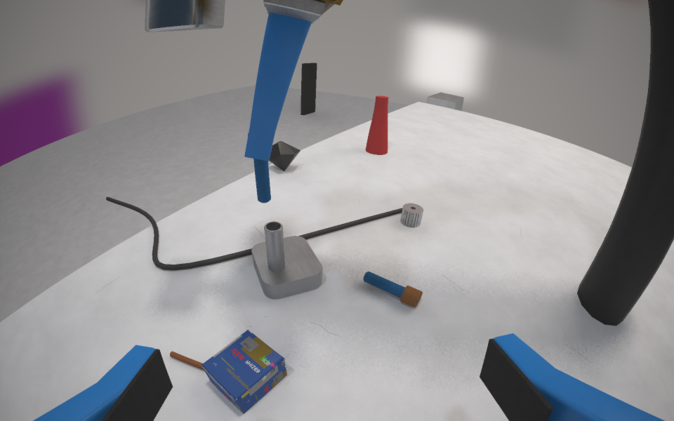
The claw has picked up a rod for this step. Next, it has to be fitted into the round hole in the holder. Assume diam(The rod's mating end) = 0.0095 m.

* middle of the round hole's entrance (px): [273, 226]
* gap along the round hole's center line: 22 mm
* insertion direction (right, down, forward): [-0.05, 0.86, 0.51]

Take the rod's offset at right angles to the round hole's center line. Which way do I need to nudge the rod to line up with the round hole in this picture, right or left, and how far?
Right, 5 mm

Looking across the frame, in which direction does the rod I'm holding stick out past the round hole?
To the left.
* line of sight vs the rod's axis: 62°
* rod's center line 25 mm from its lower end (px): [261, 167]
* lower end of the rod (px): [264, 200]
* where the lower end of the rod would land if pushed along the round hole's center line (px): [266, 226]
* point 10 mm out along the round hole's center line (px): [272, 214]
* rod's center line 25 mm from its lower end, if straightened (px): [262, 167]
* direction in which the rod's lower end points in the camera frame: [-0.03, 0.86, 0.51]
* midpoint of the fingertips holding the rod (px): [258, 149]

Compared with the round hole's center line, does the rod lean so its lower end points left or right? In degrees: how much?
right, 1°
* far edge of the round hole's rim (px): [272, 222]
